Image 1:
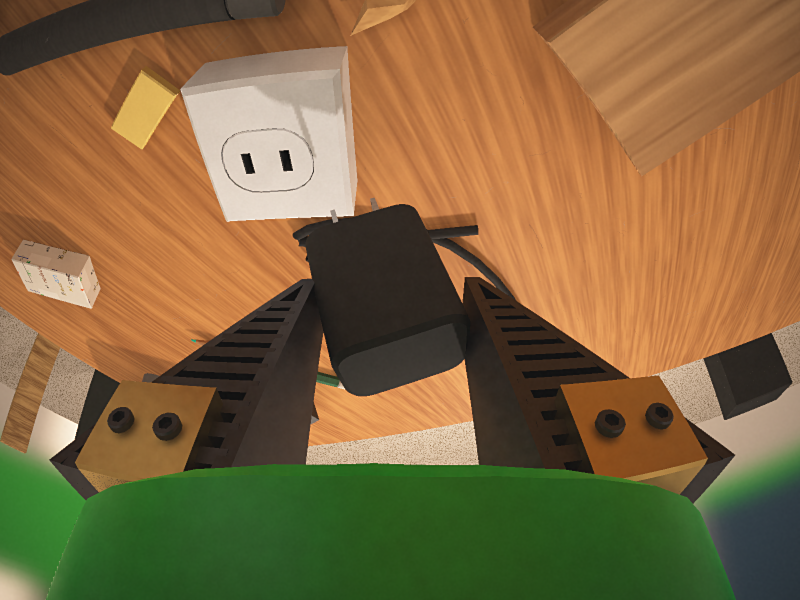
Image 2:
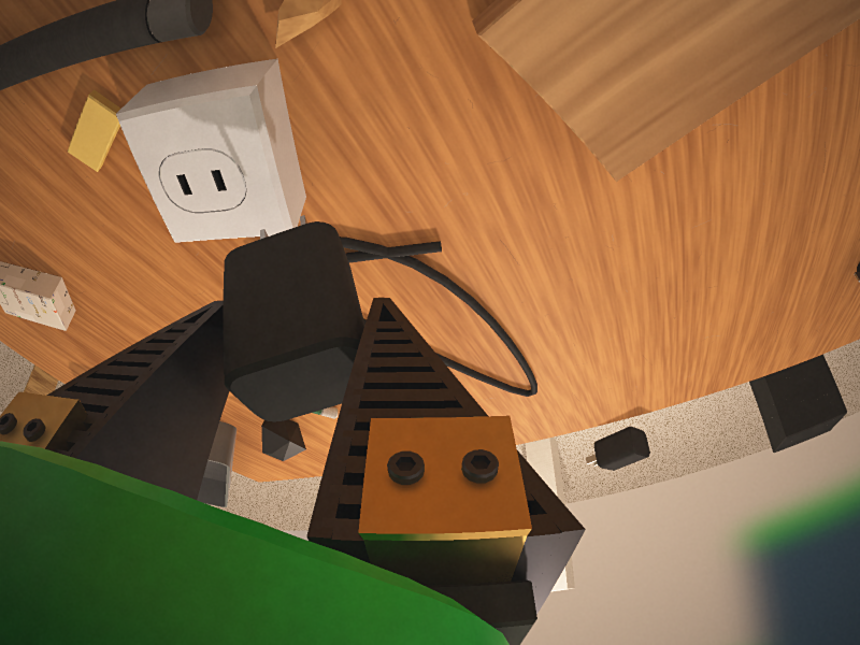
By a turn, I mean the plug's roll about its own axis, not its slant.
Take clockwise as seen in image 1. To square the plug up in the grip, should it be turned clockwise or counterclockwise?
Clockwise

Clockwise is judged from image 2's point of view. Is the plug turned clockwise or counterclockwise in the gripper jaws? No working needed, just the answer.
Counterclockwise

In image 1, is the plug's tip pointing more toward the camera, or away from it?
Away
